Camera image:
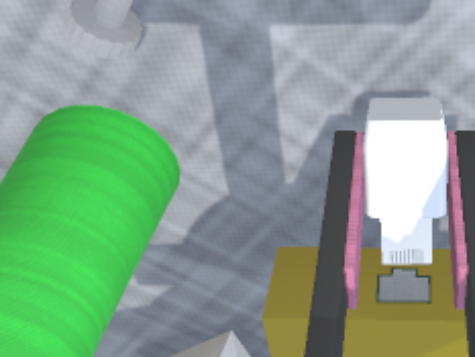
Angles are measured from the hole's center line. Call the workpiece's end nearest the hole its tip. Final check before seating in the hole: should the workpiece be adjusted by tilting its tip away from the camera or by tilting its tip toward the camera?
It should be adjusted by tilting its tip 14° away from the camera.
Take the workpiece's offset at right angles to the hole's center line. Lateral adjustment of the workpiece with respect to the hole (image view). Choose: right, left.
Left
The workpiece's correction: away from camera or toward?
Toward the camera.
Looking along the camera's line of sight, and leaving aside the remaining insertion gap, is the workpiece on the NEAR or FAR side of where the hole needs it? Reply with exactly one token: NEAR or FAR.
FAR
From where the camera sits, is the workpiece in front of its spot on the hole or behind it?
behind
